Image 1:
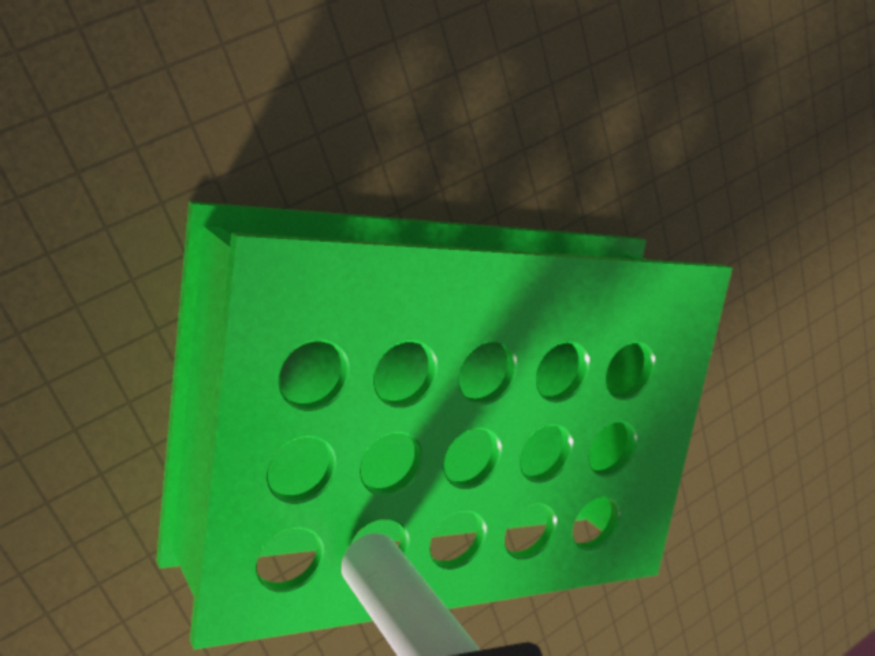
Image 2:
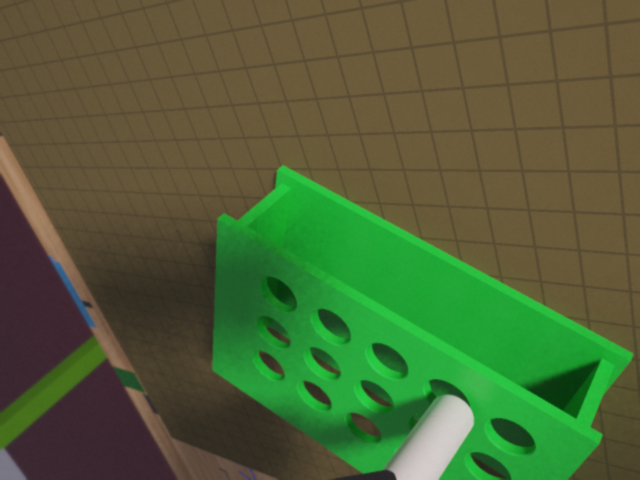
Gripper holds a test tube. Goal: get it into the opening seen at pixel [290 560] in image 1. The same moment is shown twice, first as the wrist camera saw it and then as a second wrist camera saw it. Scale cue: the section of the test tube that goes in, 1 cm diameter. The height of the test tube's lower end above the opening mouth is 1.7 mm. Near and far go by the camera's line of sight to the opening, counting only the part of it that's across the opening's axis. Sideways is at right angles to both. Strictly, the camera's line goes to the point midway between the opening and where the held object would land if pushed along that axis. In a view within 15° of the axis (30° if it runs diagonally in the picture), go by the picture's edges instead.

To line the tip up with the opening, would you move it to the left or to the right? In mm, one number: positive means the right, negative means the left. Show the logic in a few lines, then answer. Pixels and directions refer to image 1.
Tip at [366, 556], opening at [290, 560]
Gap along the axis ≈ 1.7 mm
Pushed straight in, it lands at [362, 551]
Its miss has a component of 63.5 px to the right
Scale that way ≈ 6.25 px/mm
Offset = 63.5 / 6.25 = 10.2 mm
=> -10.2

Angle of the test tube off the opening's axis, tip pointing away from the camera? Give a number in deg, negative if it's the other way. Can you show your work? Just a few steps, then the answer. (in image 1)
Tip at [366, 556]
20 mm back along its center line: [424, 634]
If it were straight, that would be at [421, 623]
The difference has a component of 11.2 px further from the camera
At about 4.9 px/mm, that's 11.2 / 4.9 = 2.3 mm
Its tail end leans asin(2.3 / 20) = 7° that way, so its tip points nearer to the camera
=> -7

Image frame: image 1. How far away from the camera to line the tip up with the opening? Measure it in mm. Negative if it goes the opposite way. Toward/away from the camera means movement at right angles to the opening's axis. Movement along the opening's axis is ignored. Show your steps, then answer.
Image 1: tip at [366, 556], opening at [290, 560]
Image 2: tip at [454, 411], opening at [509, 437]
Let g be the gap along the axis, d the offset away from image 1's camera, and s the offset to the right in image 1
s ≈ 10.2 mm
In image 1 it looks 6.7 mm out along the axis: 0.6 g + 0.8 d - 0.04 s = 6.7
In image 2 it looks 0.9 mm out along the axis: 0.81 g - 0.49 d + 0.32 s = 0.9
Solving: g = 1.7 mm, d = 7.6 mm
=> -7.6

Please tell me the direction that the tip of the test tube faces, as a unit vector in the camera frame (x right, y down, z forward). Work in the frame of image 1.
[-0.49, -0.39, 0.78]

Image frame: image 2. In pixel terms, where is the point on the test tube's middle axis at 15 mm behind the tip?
[423, 455]

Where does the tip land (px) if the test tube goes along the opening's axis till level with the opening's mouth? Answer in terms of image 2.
[457, 406]

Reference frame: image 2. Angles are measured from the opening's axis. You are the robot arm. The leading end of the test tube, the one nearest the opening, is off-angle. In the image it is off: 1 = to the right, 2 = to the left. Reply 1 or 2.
1

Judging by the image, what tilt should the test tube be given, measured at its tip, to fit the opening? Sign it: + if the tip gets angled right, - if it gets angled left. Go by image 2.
-3°
